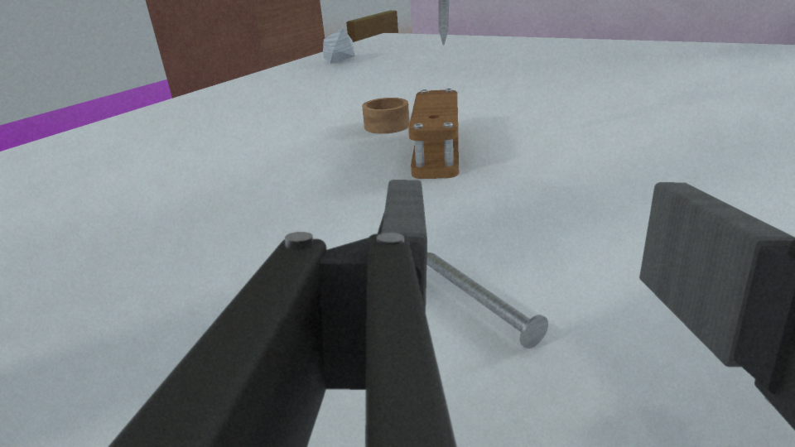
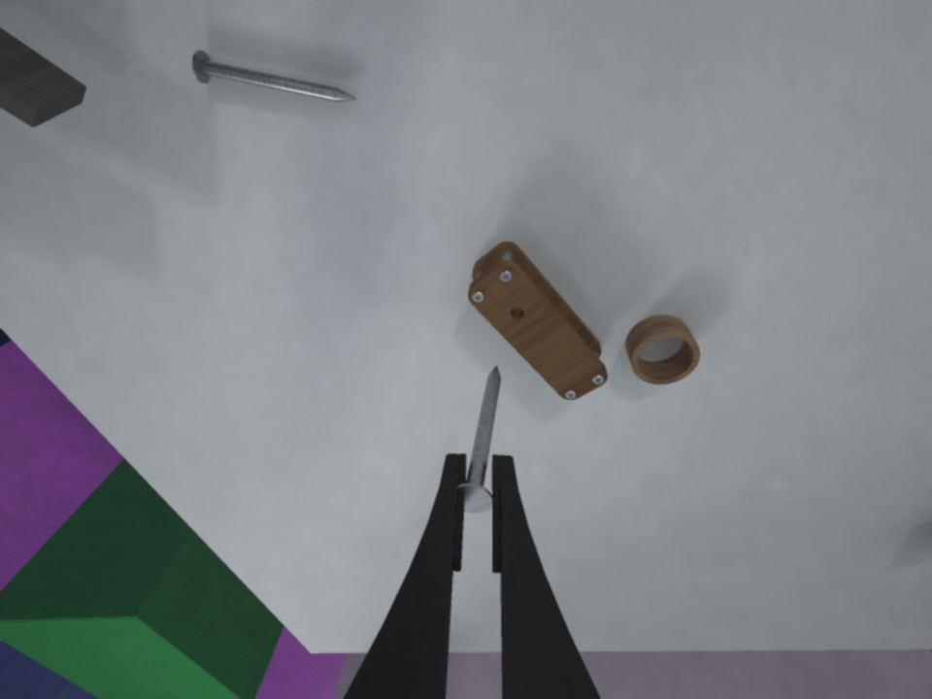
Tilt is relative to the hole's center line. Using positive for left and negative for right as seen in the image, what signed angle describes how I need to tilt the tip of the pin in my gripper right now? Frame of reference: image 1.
-2°
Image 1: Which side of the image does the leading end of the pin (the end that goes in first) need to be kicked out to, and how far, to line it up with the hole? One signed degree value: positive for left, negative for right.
-2°
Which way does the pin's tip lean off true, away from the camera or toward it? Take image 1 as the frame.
Away
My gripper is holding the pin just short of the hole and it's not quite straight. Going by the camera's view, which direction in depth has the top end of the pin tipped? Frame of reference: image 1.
Toward the camera
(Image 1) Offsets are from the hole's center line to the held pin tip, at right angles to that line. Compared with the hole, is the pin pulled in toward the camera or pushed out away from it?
Pulled in
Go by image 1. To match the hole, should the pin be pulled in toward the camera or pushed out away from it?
Pushed out
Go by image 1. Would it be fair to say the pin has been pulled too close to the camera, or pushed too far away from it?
pulled
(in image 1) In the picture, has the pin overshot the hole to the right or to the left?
It has overshot to the right.
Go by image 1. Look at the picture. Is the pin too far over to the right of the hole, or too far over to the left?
right
